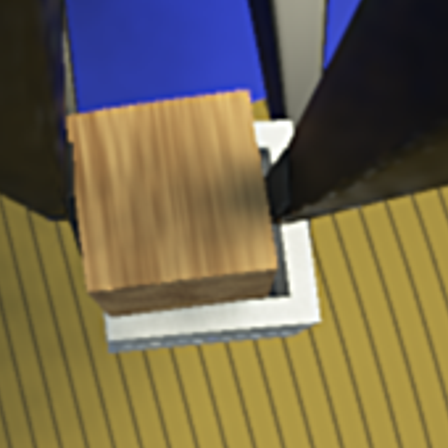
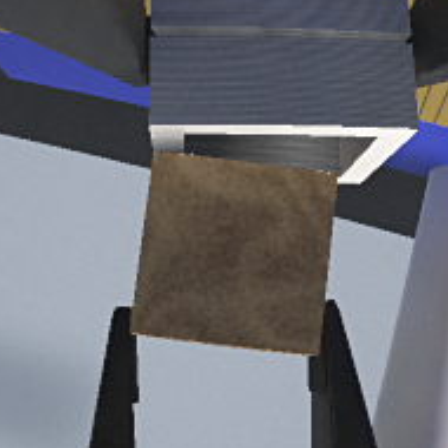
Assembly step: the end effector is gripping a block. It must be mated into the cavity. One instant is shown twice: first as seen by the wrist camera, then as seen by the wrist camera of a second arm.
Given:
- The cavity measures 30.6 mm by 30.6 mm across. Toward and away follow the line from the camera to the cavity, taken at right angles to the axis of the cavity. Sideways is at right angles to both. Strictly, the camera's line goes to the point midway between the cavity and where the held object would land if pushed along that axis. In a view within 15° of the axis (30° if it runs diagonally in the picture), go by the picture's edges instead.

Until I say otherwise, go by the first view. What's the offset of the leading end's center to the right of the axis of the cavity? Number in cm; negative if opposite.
-0.39
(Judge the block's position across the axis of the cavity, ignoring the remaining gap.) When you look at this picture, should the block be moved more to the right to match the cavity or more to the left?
right
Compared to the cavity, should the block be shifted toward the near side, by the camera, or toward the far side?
Toward the far side, 3.9 mm.
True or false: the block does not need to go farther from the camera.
False
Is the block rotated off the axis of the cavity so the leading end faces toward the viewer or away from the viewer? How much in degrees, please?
2.8 deg away
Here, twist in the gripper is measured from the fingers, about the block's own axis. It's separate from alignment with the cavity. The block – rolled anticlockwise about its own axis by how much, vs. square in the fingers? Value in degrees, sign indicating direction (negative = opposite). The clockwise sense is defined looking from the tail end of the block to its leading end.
6.5
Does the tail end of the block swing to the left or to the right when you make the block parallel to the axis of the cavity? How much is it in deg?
6.6 deg right
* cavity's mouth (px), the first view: (203,225)
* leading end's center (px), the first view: (178,231)
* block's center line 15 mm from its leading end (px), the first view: (174,210)
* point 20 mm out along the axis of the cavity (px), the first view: (215,196)
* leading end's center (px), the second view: (241,181)
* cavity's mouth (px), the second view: (271,157)
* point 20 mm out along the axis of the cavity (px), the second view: (273,272)
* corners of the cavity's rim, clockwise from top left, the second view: (183,133), (379,136), (340,177), (183,176)
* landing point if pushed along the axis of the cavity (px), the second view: (240,159)
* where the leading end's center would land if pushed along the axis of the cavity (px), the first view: (176,236)
